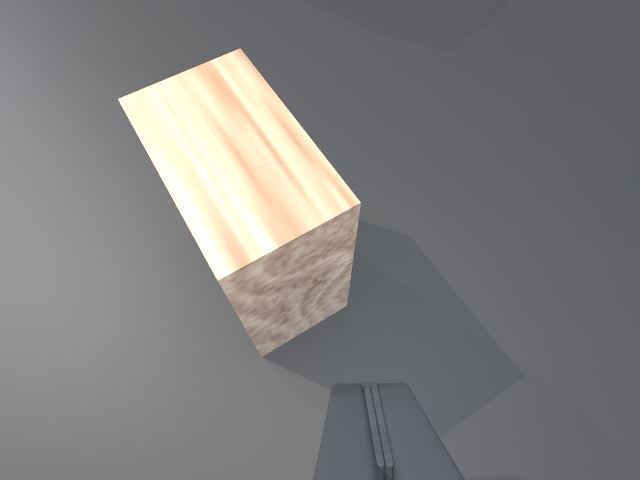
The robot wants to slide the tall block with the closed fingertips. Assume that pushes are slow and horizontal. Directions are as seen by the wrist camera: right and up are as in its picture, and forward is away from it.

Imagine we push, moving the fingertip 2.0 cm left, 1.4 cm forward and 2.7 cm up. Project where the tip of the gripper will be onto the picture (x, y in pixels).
(284, 265)

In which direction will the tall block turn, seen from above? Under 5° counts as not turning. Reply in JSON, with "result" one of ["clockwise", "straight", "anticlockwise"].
{"result": "straight"}
